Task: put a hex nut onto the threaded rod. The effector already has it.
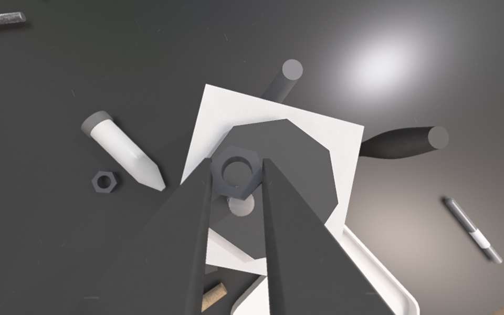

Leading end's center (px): (237, 175)
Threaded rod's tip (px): (241, 203)
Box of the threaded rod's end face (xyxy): [229, 190, 254, 216]
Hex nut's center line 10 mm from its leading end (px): (236, 171)
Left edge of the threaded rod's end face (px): (229, 203)
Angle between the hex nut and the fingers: 53°
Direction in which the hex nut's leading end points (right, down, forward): [-0.02, 0.23, 0.97]
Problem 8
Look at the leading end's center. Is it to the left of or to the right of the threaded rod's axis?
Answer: Left
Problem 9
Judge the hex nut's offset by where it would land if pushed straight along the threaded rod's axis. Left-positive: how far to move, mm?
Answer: -2.4 mm
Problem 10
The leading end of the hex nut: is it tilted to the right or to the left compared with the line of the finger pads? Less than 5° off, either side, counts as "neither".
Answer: neither
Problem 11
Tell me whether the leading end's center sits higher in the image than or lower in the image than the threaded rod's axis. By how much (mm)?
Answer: Higher, 12.6 mm
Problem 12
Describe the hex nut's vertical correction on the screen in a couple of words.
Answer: Move it down
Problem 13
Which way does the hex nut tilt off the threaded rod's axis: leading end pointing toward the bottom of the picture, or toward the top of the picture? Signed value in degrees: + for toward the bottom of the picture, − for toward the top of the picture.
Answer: 10
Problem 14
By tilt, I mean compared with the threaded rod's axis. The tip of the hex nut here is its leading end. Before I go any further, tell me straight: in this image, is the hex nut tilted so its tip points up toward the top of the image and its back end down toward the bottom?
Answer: No
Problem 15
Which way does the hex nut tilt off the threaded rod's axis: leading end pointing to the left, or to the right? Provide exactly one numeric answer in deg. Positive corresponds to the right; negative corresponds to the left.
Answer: 6
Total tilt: 11°
